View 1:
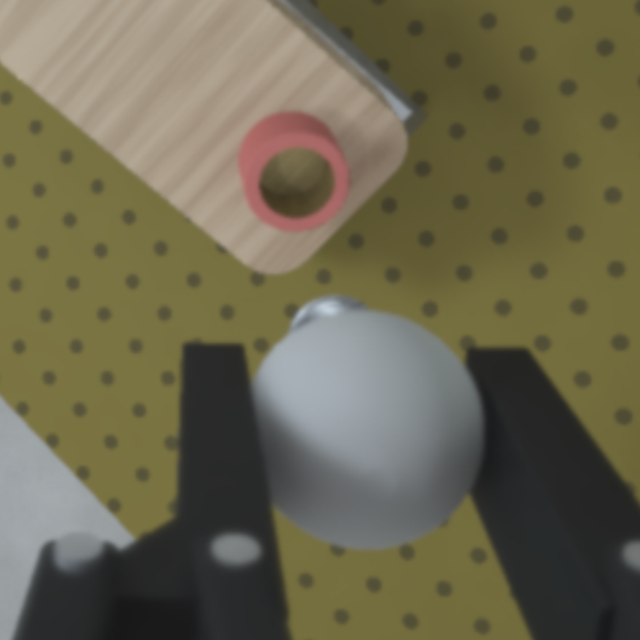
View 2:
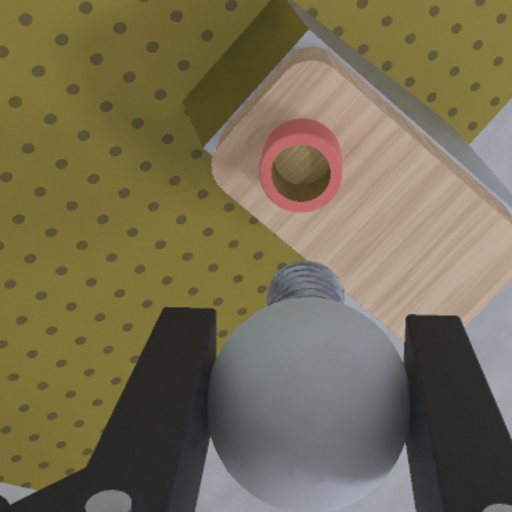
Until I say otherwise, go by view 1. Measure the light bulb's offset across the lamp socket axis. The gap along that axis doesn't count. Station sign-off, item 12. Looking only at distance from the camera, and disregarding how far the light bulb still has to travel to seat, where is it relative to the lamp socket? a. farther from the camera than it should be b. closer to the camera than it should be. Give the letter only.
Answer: b
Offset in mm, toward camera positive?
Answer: 1.1 mm
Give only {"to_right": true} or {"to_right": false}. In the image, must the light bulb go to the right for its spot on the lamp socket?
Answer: {"to_right": true}
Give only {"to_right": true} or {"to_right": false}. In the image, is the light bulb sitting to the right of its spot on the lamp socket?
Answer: {"to_right": false}
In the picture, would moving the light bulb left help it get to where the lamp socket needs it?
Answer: No
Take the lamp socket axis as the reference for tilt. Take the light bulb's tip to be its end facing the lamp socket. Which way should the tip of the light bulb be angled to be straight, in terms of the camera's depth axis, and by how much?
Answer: Toward the camera, 5°
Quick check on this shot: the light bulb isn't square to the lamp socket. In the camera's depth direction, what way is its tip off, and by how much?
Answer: Away from the camera, 5°
